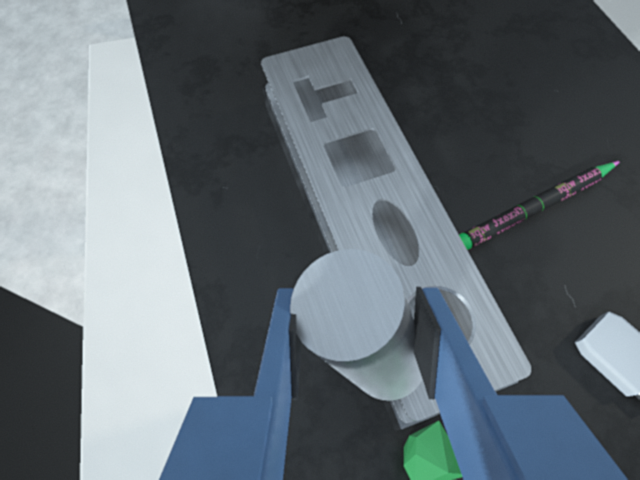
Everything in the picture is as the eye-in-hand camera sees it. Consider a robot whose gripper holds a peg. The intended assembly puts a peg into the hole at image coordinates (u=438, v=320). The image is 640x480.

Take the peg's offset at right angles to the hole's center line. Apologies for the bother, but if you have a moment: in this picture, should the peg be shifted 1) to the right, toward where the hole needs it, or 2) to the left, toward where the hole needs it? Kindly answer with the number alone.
1
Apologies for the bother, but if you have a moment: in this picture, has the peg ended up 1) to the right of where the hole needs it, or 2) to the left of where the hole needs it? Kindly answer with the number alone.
2
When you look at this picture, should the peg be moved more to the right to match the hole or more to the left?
right
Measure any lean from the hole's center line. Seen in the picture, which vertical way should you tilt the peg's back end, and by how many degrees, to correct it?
Down, 2°
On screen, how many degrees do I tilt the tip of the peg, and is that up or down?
2°, up
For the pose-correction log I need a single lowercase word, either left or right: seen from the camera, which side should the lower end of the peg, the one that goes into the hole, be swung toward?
left
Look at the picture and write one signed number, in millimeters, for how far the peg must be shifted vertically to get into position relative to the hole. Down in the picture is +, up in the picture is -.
-20.2 mm
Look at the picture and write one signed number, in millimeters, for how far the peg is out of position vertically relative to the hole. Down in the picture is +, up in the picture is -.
+20.2 mm
